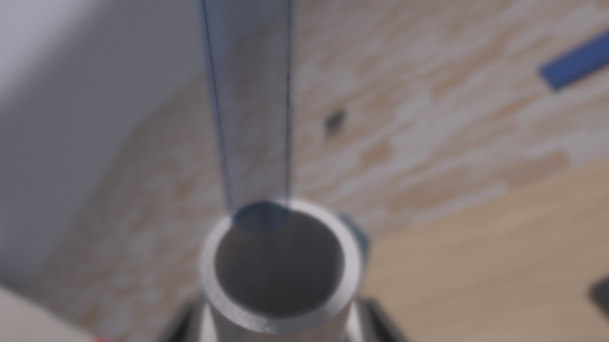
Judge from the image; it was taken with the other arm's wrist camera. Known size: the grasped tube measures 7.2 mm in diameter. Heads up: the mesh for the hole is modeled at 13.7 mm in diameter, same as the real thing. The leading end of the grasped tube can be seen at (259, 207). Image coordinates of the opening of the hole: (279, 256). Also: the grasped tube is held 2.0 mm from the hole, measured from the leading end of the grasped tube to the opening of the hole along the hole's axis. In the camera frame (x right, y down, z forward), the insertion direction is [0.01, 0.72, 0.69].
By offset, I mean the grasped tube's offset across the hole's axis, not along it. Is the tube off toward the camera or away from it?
away
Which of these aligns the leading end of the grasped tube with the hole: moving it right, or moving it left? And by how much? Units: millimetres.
Right, 2.0 mm
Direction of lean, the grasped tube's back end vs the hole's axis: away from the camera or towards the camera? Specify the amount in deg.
0 degrees
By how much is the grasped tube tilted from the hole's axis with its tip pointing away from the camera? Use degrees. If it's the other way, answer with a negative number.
0
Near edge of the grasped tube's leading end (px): (259, 233)
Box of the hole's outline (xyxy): [213, 208, 345, 318]
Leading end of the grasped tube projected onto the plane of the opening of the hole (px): (259, 218)
